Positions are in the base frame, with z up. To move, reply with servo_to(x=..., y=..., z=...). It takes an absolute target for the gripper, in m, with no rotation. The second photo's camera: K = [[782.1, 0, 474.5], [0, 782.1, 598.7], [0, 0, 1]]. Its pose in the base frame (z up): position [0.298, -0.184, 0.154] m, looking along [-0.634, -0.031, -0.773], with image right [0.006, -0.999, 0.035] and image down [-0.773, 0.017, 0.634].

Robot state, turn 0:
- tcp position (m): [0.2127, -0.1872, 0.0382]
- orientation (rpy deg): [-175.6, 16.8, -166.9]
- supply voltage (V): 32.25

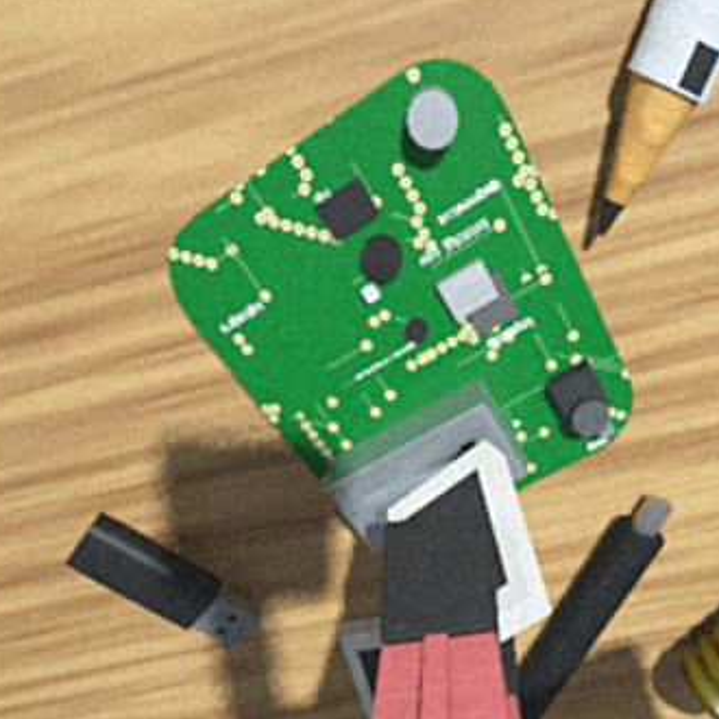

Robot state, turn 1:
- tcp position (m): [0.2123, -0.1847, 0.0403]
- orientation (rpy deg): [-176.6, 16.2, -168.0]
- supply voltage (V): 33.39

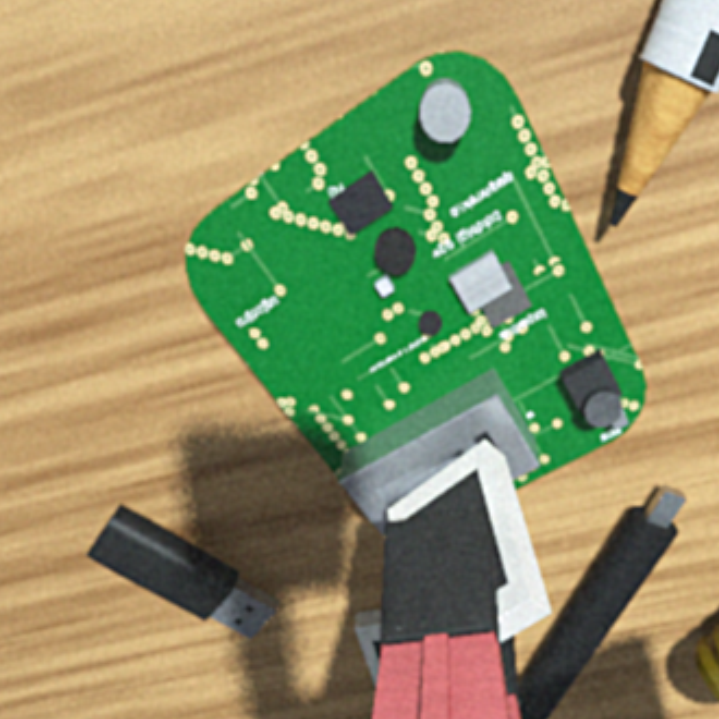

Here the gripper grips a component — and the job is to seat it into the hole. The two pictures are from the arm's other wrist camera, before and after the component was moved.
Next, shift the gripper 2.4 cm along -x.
servo_to(x=0.1883, y=-0.1847, z=0.0403)
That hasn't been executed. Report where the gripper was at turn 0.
[0.2127, -0.1872, 0.0382]
